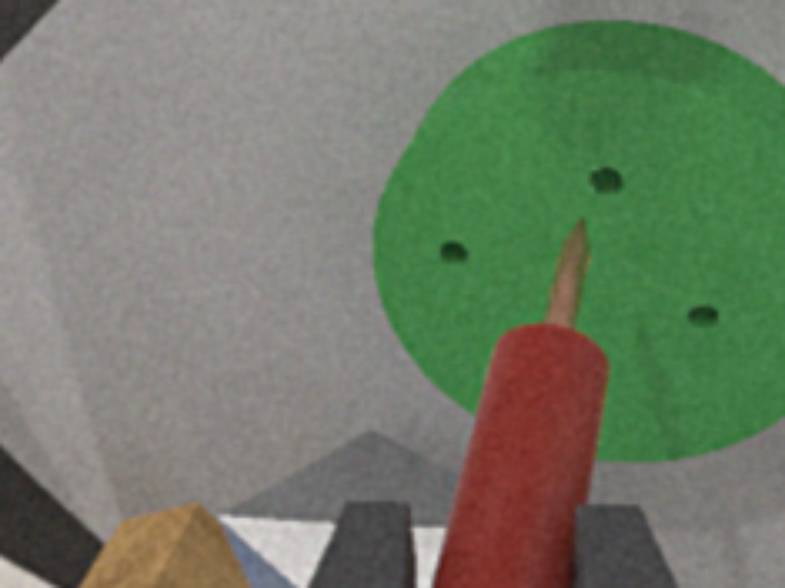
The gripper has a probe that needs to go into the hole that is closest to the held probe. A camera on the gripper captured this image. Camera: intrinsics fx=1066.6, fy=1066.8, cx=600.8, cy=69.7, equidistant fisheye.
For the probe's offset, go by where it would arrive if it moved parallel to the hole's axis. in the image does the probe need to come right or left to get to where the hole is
right

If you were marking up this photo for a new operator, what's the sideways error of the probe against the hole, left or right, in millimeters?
Left, 2 mm

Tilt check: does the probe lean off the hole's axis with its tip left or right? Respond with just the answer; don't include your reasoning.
left

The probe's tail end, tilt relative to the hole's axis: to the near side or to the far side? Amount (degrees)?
7.6° to the far side

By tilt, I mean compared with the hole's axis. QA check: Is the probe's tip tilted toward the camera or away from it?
The tip is tilted 7.6° toward the camera.
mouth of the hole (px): [605, 182]
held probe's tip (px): [582, 219]
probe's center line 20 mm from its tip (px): [555, 344]
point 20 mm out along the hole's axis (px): [581, 275]
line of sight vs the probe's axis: 42.1°
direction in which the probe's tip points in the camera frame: [0.13, -0.55, 0.83]
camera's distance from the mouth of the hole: 13.5 cm
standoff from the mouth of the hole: 10 mm
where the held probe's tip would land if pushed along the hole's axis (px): [594, 175]
